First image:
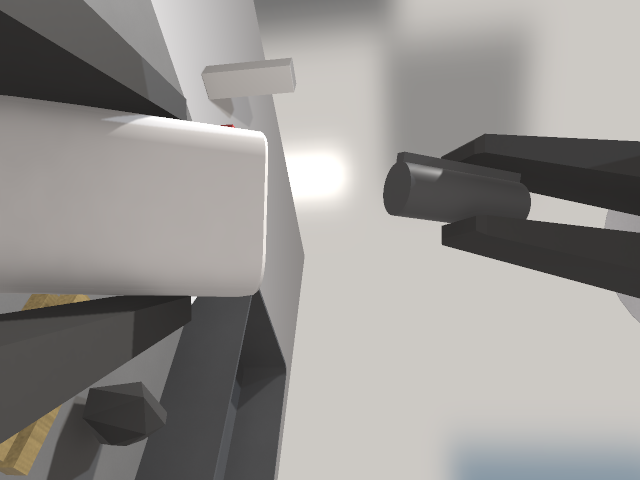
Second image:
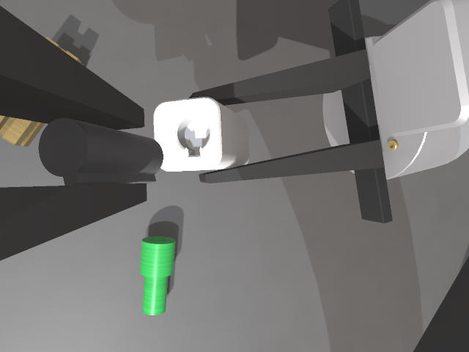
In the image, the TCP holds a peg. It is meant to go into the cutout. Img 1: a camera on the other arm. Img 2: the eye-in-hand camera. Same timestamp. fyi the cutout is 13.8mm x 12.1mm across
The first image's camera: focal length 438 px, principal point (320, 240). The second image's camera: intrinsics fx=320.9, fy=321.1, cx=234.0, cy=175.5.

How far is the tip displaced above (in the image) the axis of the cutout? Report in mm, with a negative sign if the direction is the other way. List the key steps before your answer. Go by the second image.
Tip at (145, 157), cutout at (192, 133)
Gap along the axis ≈ 28.3 mm
Pushed straight in, it lands at (187, 159)
Its miss has a component of 26.7 px down in the image
Scale that way ≈ 2.88 px/mm
Offset = 26.7 / 2.88 = 9.3 mm
Final answer: -9.3

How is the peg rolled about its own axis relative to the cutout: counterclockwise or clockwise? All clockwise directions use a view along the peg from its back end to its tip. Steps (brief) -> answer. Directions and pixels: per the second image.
Across its tip, its midline runs from (139, 135) to (150, 179)
Matched to the cutout, that would run from (144, 134) to (145, 180)
So it's rolled about 14° counterclockwise
Final answer: Counterclockwise

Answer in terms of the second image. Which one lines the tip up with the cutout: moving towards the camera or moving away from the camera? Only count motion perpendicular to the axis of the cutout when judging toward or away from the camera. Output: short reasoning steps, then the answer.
The second image: tip at (145, 157), cutout at (192, 133)
The first image: tip at (396, 188), cutout at (252, 220)
Let g be the gap along the axis, d the offset away from the second image's camera, and s the offset downward in the second image
s ≈ 9.3 mm
In the second image it looks 10.5 mm out along the axis: 0.38 g + 0.92 d - 0.1 s = 10.5
In the first image it looks 27.0 mm out along the axis: 0.98 g - 0.18 d - 0.08 s = 27.0
Solving: g = 28.4 mm, d = 0.7 mm
Final answer: Towards

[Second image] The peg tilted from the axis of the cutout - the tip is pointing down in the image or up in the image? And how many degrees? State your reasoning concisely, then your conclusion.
Tip at (145, 157)
20 mm back along its center line: (94, 151)
If it were straight, that would be at (94, 154)
The difference has a component of 3.6 px up in the image
At about 4.9 px/mm, that's 3.6 / 4.9 = 0.7 mm
Its back end leans asin(0.7 / 20) = 2° that way, so its tip points down in the image
Final answer: 2 degrees down
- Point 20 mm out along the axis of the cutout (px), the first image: (363, 228)
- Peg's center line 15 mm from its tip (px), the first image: (460, 198)
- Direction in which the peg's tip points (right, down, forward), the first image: [-0.94, -0.10, -0.34]
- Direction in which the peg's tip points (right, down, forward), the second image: [0.25, 0.01, 0.97]
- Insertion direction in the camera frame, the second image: [0.25, -0.03, 0.97]
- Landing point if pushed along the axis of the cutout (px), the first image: (251, 171)

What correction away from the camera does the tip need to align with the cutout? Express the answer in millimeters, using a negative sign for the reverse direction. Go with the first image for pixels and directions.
-4.7

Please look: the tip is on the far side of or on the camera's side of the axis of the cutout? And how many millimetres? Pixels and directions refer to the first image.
4.7 mm to the far side
